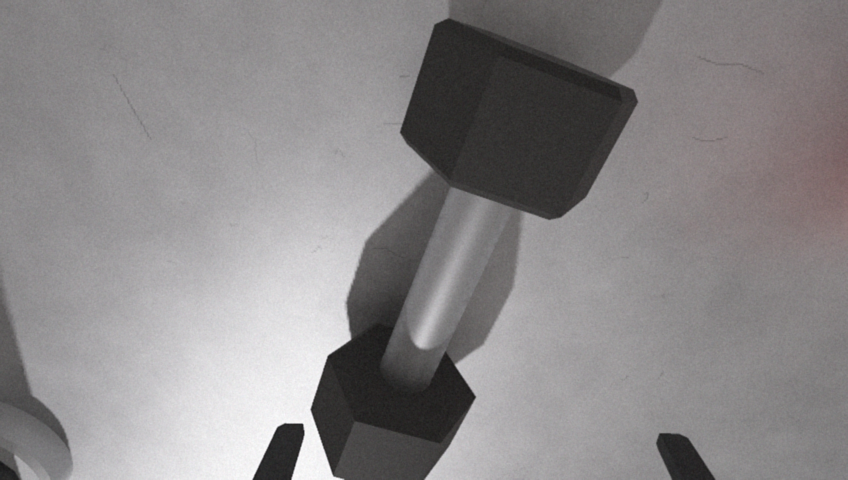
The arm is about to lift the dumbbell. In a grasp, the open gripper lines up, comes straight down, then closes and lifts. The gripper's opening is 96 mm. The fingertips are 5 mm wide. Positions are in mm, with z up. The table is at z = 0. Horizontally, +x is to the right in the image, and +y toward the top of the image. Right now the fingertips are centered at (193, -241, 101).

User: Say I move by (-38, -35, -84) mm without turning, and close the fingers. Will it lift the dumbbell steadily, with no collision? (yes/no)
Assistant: no
